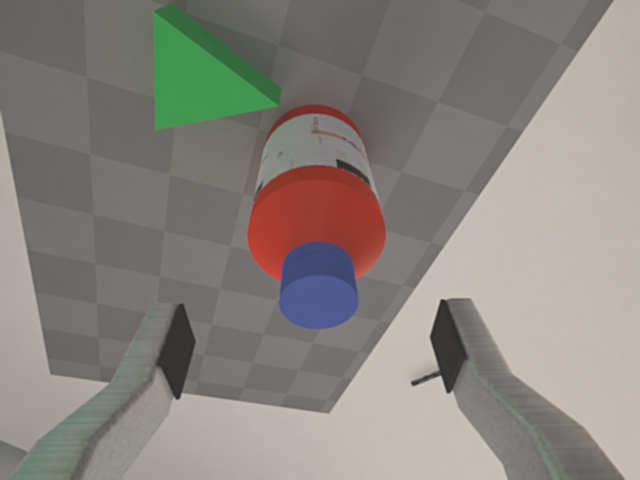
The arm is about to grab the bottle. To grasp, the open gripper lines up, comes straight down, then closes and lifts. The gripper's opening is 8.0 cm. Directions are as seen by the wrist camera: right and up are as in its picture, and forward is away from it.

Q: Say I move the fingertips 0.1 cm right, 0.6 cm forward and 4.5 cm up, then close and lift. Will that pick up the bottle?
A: No.

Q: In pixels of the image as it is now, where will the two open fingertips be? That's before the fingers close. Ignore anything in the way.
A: (199, 186) and (432, 184)

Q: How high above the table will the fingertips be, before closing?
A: 9.6 cm

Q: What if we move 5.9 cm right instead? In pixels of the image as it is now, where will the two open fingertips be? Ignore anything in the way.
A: (370, 323) and (611, 318)

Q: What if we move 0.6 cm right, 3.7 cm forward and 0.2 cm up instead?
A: (234, 298) and (422, 295)
